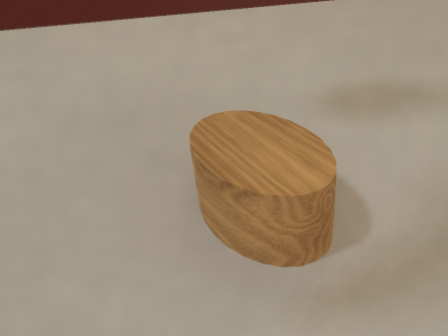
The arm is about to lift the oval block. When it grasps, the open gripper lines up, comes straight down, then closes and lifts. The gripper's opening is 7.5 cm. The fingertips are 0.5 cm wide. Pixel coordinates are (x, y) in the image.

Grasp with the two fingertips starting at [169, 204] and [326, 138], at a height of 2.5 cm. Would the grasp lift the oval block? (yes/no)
yes
